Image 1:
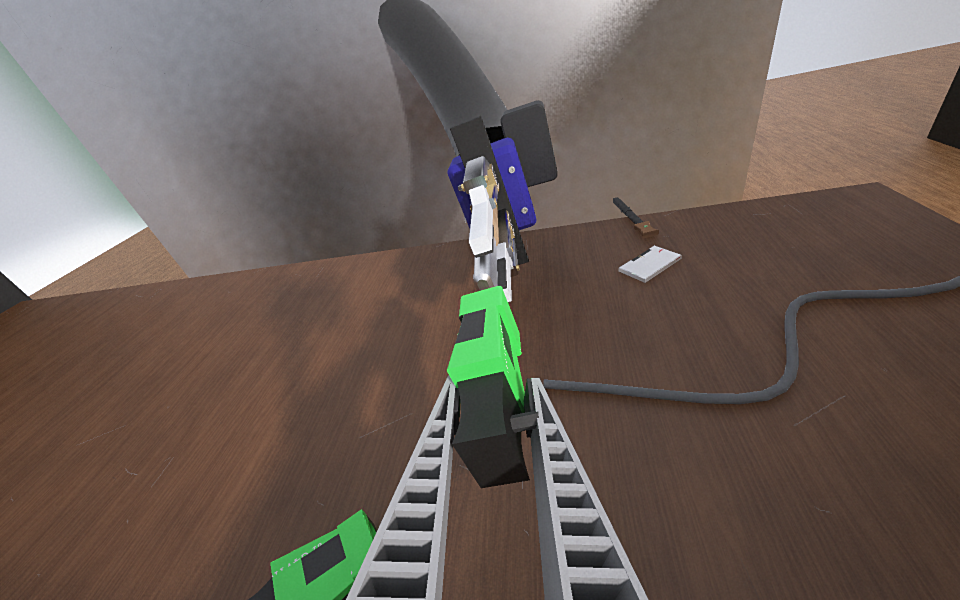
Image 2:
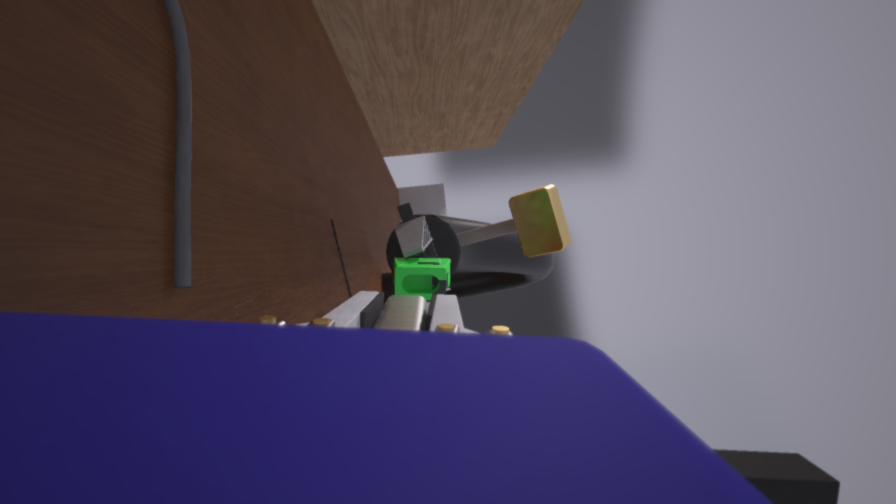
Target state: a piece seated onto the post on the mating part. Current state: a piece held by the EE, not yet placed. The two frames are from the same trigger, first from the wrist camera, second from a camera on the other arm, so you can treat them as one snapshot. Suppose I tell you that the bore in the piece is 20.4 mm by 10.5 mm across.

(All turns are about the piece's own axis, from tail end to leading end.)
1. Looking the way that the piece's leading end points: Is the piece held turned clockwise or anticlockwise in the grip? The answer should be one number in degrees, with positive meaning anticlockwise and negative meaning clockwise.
21
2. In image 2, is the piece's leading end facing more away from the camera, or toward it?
toward
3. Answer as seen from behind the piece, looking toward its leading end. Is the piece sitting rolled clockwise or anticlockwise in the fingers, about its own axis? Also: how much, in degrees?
anticlockwise, 21°
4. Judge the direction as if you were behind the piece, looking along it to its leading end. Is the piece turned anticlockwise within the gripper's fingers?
yes
